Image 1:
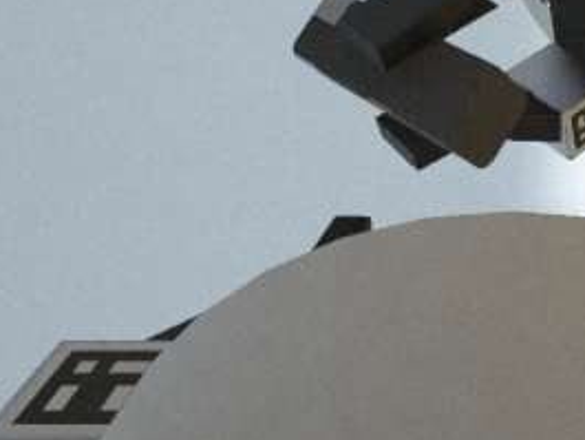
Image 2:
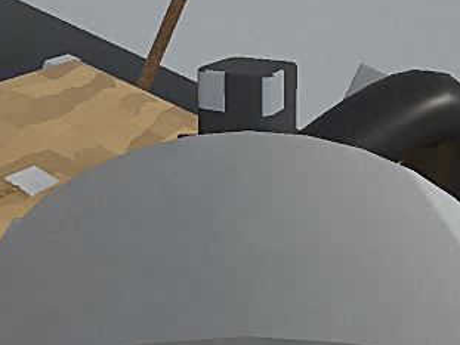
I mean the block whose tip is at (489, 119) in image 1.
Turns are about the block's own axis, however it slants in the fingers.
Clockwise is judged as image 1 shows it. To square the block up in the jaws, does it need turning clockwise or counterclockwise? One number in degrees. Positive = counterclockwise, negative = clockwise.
-28

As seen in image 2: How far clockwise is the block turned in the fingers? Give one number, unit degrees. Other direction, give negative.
28

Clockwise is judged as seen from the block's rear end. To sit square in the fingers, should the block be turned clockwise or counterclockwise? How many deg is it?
28° counterclockwise

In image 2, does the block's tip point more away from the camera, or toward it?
Away

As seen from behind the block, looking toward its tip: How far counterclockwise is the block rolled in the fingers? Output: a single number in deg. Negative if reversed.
-28
